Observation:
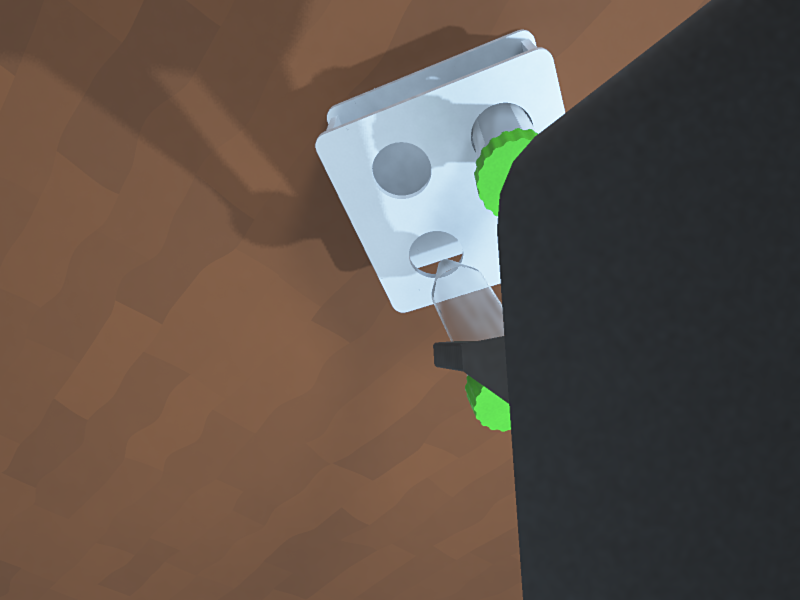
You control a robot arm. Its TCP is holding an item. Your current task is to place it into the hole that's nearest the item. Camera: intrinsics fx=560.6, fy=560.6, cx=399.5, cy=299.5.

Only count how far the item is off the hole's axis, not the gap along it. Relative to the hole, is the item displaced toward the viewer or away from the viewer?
Toward the viewer
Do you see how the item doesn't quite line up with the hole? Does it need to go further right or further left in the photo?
It needs to go further left.
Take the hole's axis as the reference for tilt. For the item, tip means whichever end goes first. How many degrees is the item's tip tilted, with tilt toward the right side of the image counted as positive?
-13.0°
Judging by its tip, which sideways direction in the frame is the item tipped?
Left
